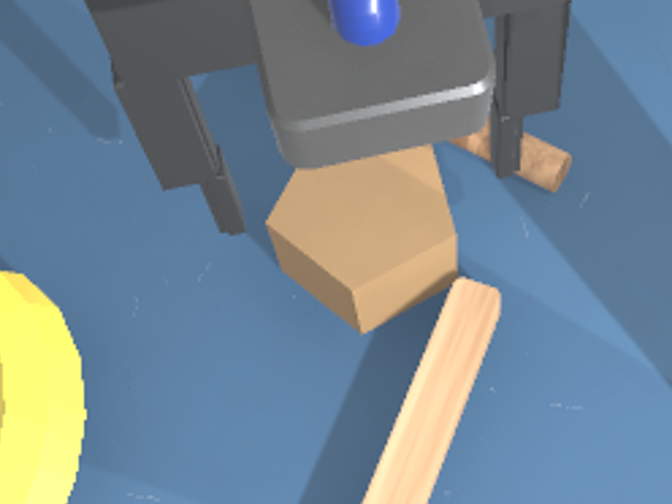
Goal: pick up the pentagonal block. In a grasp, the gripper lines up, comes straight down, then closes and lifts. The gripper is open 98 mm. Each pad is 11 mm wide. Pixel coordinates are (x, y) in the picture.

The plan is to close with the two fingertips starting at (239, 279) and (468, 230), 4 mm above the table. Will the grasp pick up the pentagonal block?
Yes.
